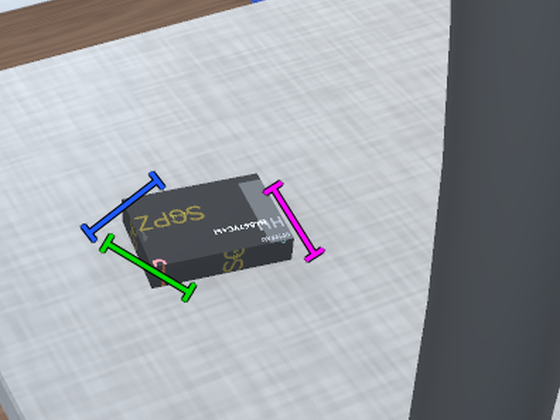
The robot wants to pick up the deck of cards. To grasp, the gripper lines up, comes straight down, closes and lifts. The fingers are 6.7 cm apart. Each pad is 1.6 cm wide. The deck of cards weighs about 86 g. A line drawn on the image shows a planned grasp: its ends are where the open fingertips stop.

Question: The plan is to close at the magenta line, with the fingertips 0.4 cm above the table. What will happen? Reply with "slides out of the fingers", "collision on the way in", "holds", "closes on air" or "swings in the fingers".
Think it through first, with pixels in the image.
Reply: Open fingertips: [273, 187] and [314, 254]
Way in: clear.
Between the pads: nothing. They close 0.4 cm to the side of it.
Answer: closes on air
